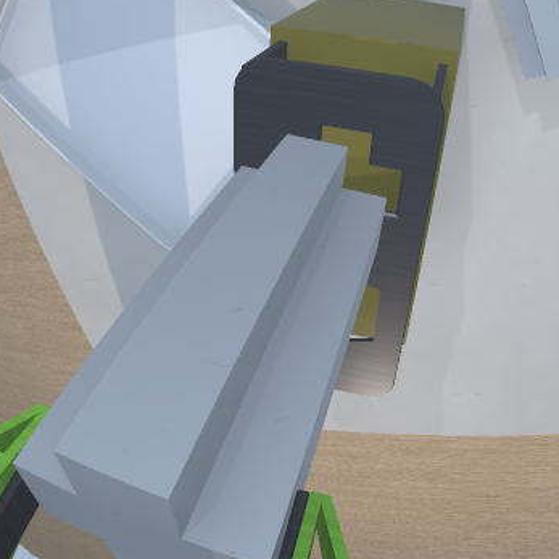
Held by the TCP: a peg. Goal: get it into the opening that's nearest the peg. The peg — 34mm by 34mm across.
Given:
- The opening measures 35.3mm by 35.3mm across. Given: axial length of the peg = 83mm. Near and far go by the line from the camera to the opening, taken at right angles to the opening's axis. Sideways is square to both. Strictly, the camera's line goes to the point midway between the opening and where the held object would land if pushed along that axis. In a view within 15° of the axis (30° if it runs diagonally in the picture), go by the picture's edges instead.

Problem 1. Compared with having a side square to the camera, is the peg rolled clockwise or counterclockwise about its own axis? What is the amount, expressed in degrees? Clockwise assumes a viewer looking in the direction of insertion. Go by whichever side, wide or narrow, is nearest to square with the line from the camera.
19 deg counterclockwise
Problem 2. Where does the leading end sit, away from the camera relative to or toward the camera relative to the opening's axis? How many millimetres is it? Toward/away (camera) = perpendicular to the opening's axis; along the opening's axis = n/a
13.3 mm toward
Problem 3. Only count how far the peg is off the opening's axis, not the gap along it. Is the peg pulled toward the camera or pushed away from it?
pulled
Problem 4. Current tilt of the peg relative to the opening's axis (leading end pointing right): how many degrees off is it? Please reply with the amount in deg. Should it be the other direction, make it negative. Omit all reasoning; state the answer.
0
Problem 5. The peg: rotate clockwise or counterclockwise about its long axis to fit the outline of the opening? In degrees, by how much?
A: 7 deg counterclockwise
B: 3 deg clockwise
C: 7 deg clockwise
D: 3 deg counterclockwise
D
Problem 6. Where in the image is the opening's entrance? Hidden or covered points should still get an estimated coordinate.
(341, 183)
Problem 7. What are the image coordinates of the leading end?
(309, 207)
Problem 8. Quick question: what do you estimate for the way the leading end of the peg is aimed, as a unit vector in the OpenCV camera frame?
[0.16, -0.50, 0.85]
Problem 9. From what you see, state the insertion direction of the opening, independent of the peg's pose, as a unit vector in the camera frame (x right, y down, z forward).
[0.16, -0.50, 0.85]
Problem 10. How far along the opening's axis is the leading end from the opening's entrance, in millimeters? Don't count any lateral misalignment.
38.5 mm
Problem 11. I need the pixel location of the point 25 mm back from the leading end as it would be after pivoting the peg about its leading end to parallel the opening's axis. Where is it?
(274, 271)
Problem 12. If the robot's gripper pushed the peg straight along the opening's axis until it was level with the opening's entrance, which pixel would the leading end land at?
(346, 141)
